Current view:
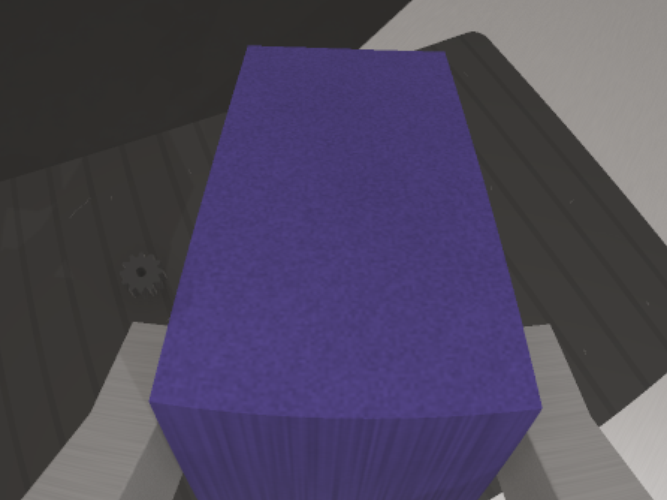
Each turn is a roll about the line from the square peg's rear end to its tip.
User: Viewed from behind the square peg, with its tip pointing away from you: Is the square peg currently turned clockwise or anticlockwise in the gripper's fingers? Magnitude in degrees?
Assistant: Clockwise, 2°

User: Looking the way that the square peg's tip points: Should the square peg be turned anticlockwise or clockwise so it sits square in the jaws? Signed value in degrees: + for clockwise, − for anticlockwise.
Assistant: -2

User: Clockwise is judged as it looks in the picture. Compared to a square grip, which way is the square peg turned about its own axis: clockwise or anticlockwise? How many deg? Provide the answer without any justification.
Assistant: Clockwise, 2°

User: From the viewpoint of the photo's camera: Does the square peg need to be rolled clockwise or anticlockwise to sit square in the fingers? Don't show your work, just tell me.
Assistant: Anticlockwise
